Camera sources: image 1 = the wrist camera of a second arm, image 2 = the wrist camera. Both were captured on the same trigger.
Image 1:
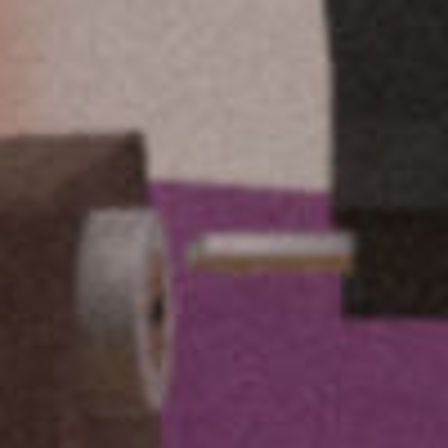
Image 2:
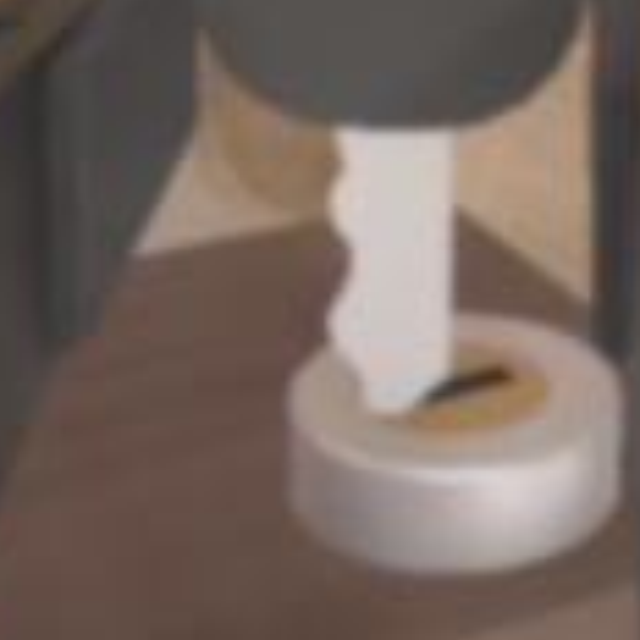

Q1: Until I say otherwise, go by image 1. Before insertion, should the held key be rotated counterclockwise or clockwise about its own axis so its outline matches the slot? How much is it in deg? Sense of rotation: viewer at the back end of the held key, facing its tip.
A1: 30° counterclockwise
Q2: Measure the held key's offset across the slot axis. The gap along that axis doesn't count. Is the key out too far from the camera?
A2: Yes
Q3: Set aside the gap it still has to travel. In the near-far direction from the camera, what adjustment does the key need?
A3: Move it nearer the camera.
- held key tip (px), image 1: (188, 257)
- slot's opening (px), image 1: (156, 311)
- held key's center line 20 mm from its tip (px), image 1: (346, 255)
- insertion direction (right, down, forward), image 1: [-1.00, 0.00, 0.09]
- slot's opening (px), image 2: (455, 386)
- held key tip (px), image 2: (386, 404)
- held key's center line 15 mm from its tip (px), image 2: (388, 200)
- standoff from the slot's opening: 3.0 mm
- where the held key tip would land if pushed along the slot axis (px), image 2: (386, 444)
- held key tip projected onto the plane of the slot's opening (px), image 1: (164, 257)
